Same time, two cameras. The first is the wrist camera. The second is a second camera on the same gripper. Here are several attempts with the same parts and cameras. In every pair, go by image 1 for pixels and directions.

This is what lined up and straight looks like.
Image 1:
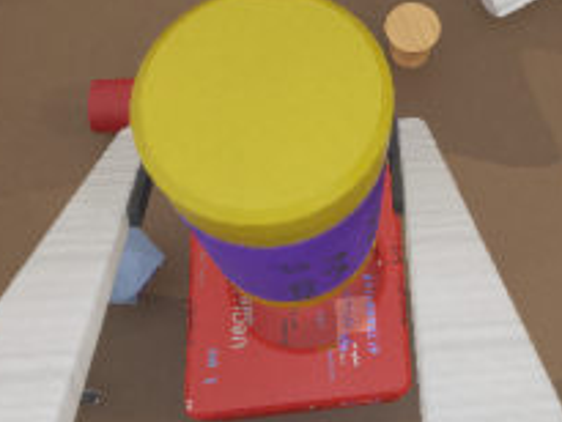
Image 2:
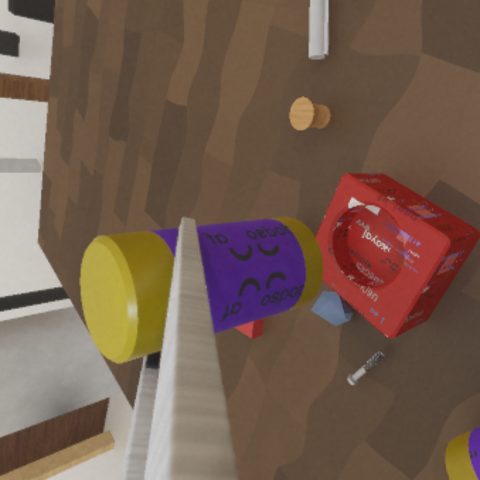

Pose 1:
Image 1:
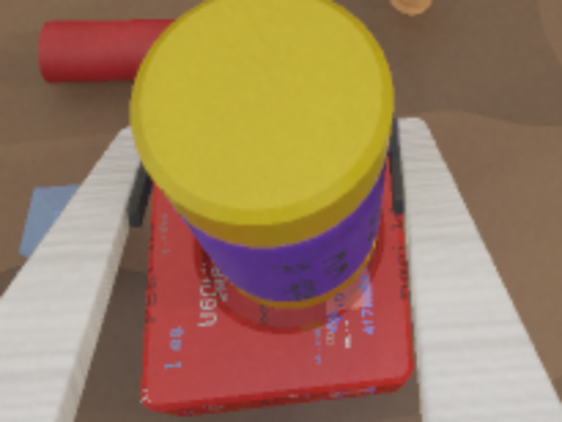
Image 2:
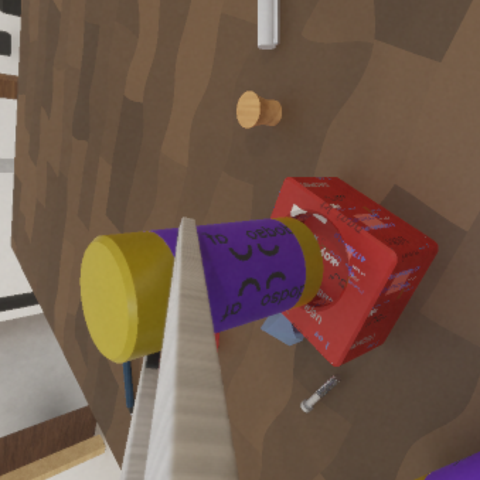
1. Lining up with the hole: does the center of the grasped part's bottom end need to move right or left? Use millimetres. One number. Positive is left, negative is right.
+2.4
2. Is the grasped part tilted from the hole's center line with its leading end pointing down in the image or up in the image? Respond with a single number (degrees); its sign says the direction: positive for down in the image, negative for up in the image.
0

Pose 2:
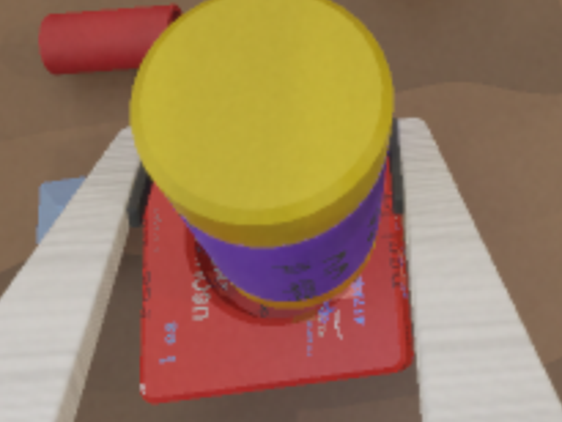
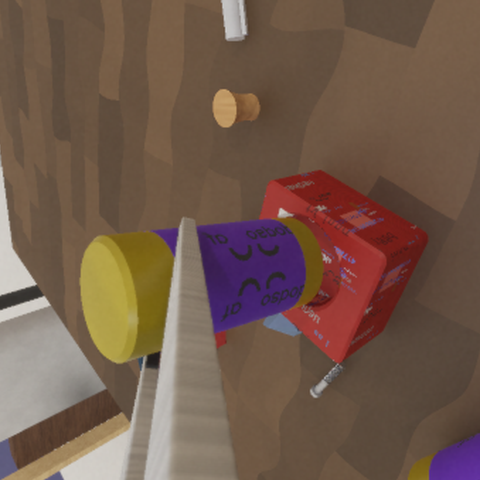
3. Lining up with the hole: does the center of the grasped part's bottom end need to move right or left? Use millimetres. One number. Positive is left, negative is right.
+6.3
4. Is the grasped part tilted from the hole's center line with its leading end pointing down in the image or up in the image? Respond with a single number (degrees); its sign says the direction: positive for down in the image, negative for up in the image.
+5

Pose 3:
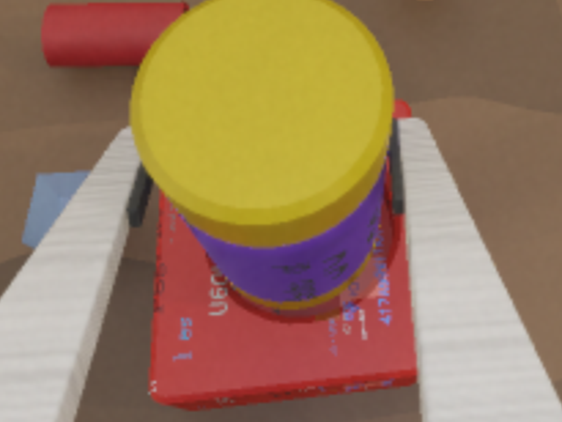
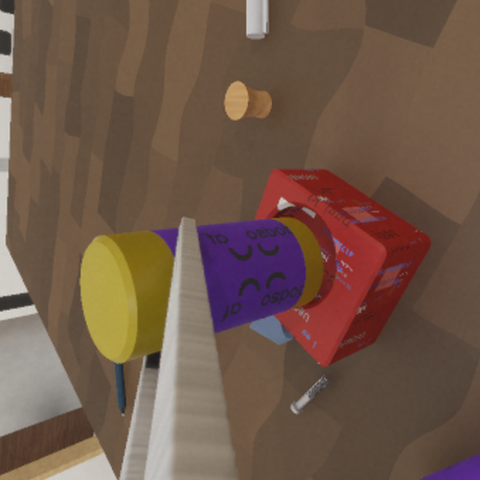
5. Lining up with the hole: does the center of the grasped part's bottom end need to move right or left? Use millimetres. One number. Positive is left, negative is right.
-1.6
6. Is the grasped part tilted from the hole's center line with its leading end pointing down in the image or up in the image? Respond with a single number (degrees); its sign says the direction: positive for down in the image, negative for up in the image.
0

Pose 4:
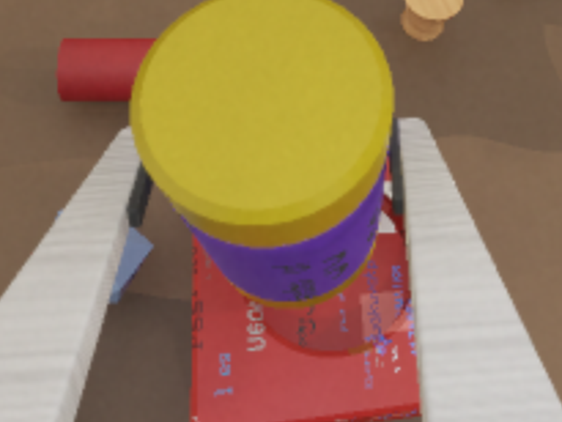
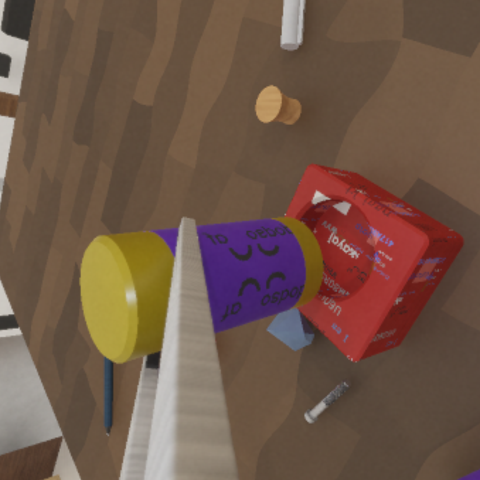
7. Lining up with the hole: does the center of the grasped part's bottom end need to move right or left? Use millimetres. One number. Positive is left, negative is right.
-11.7
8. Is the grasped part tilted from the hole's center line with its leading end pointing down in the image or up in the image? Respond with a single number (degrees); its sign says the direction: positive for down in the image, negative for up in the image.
-2

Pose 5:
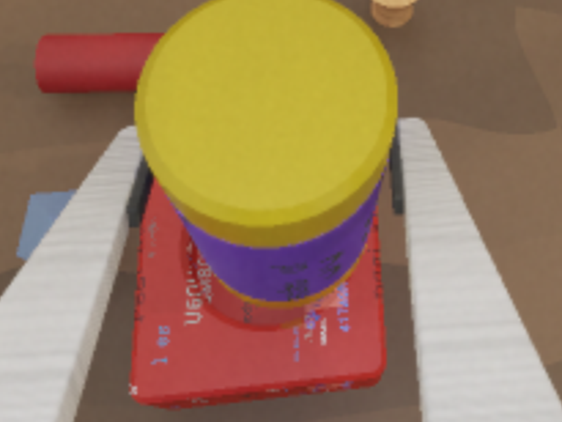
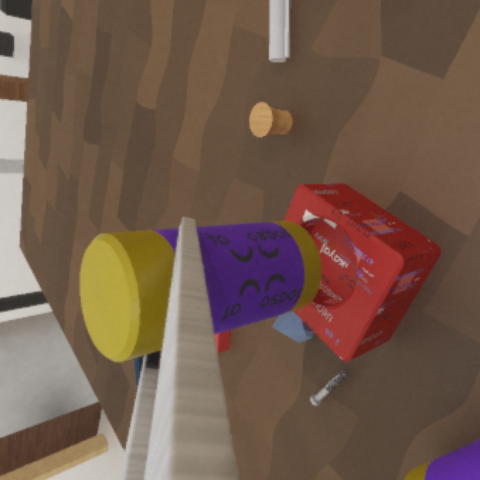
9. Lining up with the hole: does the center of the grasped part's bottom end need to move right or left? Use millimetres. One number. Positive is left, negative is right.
+6.6
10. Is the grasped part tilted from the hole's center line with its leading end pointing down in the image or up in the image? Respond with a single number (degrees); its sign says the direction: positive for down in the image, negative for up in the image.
0
